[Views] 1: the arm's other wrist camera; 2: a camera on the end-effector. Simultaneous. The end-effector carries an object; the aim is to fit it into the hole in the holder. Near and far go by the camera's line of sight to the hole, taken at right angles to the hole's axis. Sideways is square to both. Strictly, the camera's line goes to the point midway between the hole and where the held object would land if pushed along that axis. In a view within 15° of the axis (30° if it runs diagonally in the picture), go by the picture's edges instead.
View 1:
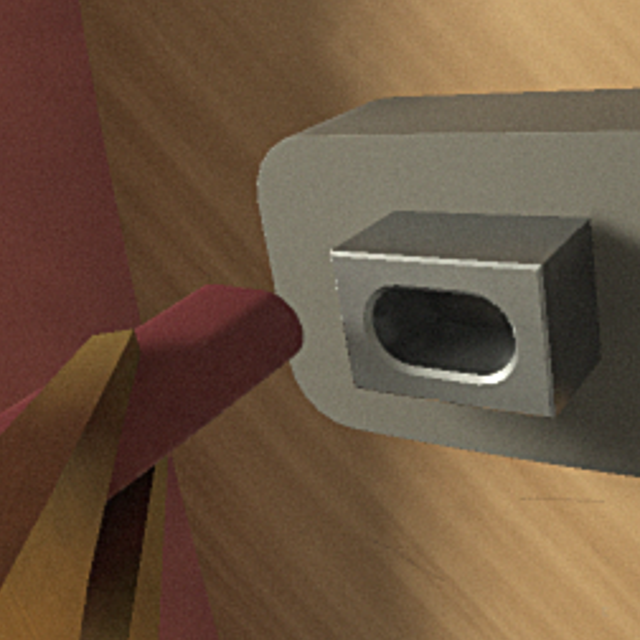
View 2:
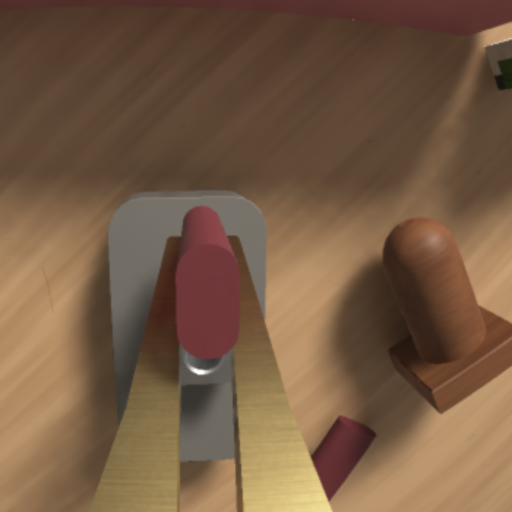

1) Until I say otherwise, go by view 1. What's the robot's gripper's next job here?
Tilt the object's back end 2° toward the top of the picture and 2° nearer to the camera, pivoting on its tip. Shift the object 1.39 cm toward the bottom of the picture and 2.13 cm nearer to the camera. Then guide it straight in.
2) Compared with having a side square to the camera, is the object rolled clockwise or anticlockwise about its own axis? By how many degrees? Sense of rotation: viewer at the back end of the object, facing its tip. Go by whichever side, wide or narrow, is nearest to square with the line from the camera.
32° clockwise
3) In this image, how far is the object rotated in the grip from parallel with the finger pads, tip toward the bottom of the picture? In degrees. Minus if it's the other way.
0
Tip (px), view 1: (247, 320)
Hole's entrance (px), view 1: (437, 334)
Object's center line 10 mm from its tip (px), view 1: (191, 359)
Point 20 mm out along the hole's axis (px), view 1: (328, 427)
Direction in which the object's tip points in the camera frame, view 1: [0.59, -0.32, 0.74]
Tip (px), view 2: (201, 241)
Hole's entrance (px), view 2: (204, 340)
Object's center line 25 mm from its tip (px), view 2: (204, 263)
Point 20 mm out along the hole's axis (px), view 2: (211, 372)
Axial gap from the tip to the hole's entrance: 0.16 cm
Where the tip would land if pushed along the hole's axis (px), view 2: (201, 240)
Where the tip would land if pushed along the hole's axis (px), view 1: (255, 315)
